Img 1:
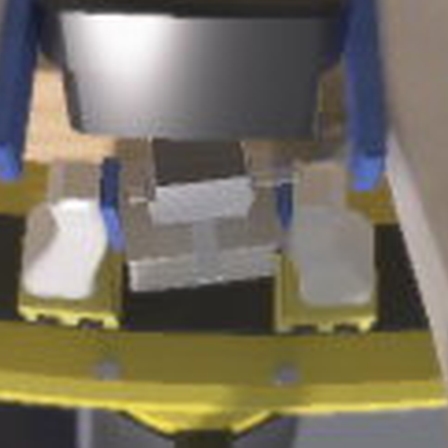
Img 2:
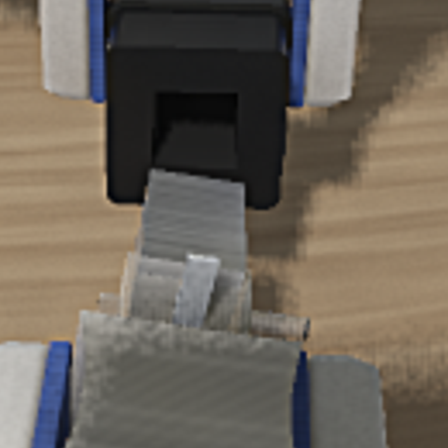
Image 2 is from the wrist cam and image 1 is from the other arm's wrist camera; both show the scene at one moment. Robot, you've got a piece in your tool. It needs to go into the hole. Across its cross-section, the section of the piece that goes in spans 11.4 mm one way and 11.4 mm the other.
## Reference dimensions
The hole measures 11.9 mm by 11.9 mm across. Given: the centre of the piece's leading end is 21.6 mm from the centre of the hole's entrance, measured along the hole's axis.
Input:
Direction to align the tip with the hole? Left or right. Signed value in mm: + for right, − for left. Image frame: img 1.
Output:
0
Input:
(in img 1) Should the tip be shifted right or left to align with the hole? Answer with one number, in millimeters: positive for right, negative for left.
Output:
0
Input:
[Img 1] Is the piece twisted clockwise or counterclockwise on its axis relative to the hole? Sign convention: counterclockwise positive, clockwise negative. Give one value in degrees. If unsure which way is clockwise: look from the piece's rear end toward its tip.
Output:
-9
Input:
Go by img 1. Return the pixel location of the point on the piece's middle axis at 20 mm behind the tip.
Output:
(198, 191)
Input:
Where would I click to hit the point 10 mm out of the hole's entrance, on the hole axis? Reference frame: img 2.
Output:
(192, 164)
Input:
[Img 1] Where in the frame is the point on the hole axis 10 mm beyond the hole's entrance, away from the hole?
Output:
(196, 91)
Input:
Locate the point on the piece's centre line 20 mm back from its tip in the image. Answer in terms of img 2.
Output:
(182, 330)
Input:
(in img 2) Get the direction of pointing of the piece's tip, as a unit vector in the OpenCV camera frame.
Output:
[0.05, -0.47, 0.88]
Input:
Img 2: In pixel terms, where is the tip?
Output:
(189, 210)
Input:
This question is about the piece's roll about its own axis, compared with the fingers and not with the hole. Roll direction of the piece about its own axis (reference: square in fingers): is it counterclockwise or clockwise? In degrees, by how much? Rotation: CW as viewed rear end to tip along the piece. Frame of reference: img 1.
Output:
9 deg clockwise
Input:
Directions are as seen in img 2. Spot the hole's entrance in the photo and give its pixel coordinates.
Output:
(194, 130)
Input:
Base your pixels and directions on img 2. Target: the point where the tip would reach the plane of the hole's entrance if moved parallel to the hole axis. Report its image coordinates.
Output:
(194, 130)
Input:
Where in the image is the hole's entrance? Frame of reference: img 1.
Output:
(195, 42)
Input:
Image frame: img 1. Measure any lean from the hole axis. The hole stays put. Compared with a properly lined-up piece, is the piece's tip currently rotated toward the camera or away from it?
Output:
The tip is rotated 10° toward the camera.
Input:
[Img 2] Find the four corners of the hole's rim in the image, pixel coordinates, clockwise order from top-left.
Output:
(152, 91), (238, 93), (235, 169), (152, 166)
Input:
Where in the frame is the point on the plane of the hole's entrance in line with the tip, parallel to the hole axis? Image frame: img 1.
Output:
(195, 42)
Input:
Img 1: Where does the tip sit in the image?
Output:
(196, 141)
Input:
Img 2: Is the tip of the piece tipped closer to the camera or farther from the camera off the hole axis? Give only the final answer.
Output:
closer
